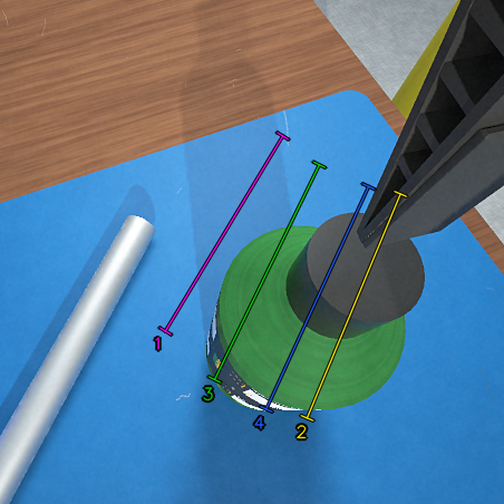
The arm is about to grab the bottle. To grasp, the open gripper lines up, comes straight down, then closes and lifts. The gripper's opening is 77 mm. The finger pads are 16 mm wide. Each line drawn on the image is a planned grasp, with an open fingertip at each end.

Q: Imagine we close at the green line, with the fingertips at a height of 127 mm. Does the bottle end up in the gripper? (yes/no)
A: no
